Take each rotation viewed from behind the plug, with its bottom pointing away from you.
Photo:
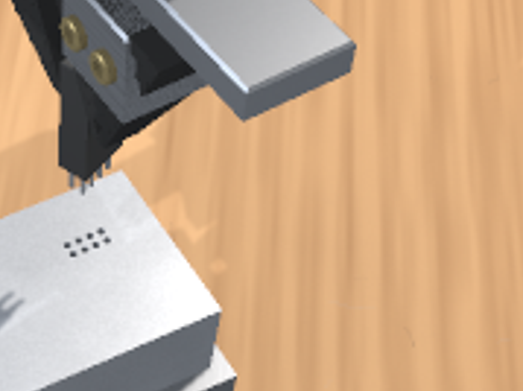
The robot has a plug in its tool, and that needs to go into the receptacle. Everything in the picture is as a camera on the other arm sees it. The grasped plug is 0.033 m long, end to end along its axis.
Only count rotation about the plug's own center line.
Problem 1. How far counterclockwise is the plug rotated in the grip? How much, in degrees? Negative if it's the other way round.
21
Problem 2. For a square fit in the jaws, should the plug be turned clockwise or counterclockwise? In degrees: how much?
Clockwise, 21°
